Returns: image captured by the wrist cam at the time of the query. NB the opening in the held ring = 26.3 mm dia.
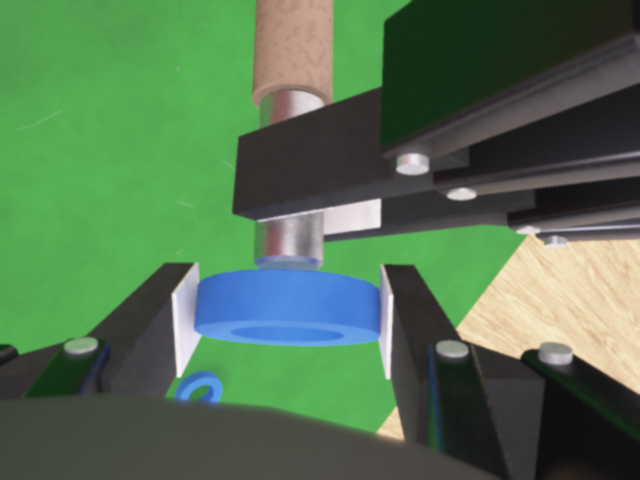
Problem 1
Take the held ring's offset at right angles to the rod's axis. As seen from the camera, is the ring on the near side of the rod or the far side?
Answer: far
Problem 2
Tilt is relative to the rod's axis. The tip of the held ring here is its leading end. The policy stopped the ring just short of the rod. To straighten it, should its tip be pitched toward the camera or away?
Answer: Its tip should be pitched toward the camera.
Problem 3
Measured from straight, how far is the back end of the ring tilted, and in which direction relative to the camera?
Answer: 2°, toward the camera
